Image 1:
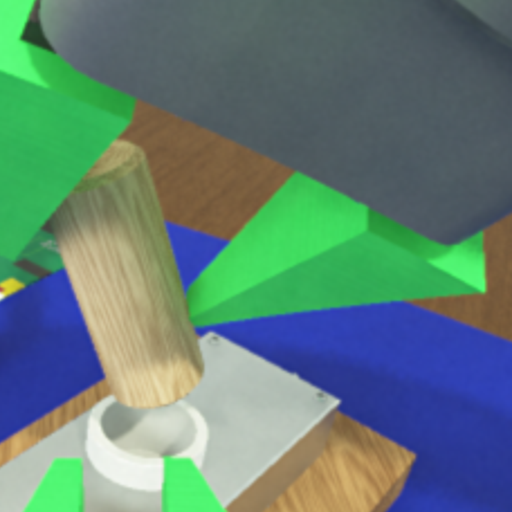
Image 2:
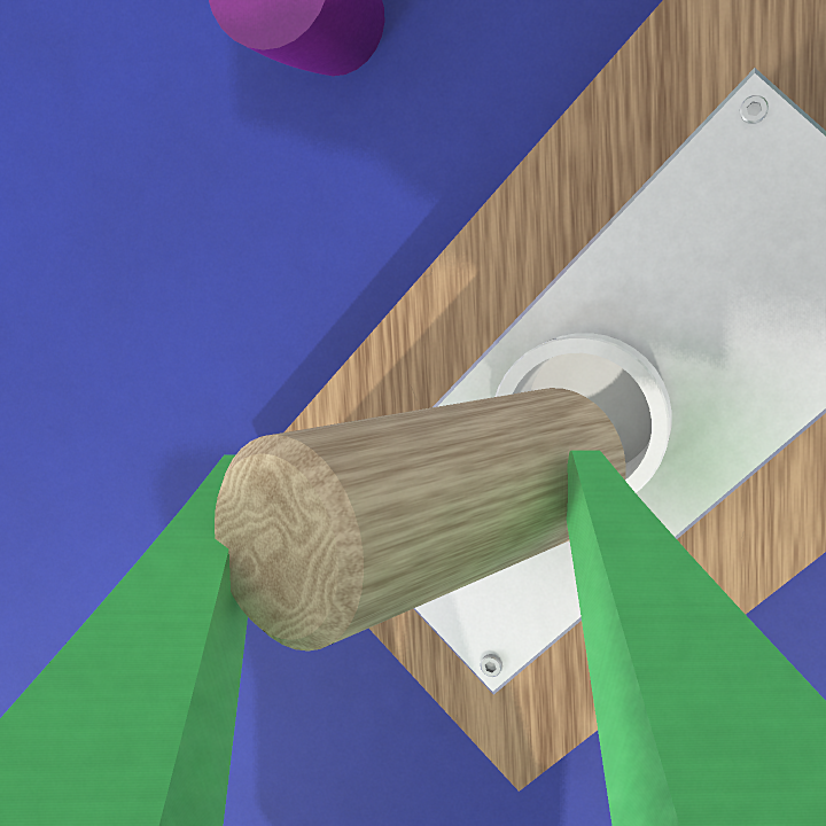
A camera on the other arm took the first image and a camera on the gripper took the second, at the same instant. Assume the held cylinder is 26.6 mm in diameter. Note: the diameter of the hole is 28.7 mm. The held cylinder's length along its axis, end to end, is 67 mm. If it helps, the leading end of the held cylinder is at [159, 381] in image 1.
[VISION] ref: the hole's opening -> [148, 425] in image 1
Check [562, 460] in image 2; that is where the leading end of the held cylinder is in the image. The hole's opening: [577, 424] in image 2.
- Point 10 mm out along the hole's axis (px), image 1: [153, 398]

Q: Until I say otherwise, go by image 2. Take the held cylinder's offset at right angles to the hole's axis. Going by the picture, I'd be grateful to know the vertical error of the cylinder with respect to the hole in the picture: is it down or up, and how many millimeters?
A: Down, 3 mm

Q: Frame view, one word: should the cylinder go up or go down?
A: up
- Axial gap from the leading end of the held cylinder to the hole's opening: 19 mm
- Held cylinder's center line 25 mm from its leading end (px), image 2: [480, 485]
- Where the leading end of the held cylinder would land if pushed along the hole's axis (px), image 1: [150, 433]

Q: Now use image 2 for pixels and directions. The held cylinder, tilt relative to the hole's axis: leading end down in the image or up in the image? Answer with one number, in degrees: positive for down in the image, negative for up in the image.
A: 1

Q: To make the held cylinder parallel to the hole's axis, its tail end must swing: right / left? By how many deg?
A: 21 degrees right

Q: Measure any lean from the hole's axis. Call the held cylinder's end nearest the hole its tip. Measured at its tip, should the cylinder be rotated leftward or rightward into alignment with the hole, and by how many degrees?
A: Leftward, 21°
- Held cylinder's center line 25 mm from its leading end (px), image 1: [135, 307]
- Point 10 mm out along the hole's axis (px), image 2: [569, 433]
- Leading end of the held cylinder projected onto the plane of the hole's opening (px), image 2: [578, 441]

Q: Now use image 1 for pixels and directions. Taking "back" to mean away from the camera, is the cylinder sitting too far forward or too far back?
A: too far forward

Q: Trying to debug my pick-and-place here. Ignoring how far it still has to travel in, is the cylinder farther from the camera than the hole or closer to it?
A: Closer
